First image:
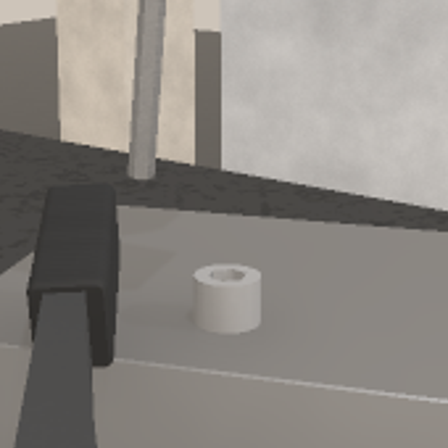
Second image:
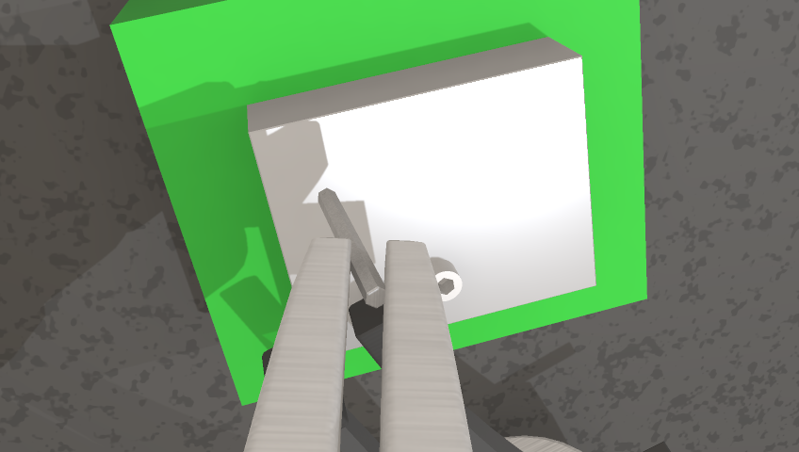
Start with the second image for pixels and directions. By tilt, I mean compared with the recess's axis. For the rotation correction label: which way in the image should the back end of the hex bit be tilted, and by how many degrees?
Left, 5°
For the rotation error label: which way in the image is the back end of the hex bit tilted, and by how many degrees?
Right, 5°
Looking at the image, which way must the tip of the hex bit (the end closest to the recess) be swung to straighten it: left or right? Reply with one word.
right
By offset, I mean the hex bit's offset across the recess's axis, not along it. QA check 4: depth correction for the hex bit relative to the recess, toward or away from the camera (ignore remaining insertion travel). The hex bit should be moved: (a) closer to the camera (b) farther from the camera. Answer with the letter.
b
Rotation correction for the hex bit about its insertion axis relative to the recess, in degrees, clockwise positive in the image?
-13
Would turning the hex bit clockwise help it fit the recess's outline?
No.
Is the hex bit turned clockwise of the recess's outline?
Yes.
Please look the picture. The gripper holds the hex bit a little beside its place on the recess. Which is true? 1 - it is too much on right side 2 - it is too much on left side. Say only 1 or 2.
2
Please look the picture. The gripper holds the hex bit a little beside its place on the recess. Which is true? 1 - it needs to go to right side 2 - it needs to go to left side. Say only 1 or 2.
1
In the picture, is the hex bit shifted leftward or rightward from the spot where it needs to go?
It's shifted leftward.
